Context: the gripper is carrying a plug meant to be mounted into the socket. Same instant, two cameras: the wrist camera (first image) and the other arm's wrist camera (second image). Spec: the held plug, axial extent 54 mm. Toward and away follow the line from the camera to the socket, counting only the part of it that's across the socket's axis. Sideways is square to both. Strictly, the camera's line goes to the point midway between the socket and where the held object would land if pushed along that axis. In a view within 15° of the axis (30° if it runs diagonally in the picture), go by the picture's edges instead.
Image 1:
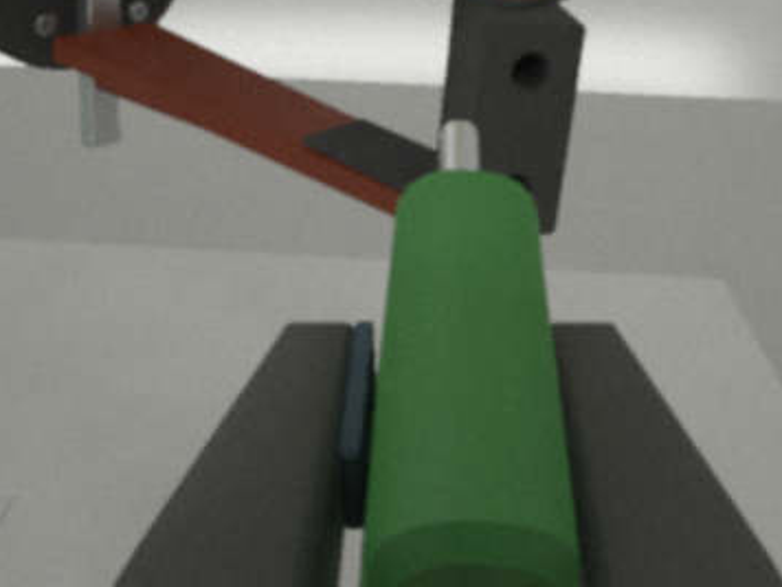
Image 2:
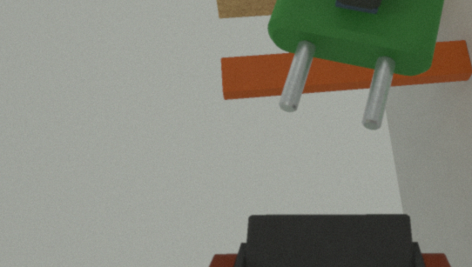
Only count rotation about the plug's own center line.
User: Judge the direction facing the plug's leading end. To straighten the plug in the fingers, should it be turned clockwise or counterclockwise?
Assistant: clockwise
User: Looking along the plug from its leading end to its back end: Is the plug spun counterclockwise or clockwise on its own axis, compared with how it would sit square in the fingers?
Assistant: counterclockwise
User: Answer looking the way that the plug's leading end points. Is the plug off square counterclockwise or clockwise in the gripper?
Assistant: clockwise
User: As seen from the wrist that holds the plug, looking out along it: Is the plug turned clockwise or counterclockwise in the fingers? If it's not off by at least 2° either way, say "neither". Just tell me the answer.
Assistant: clockwise
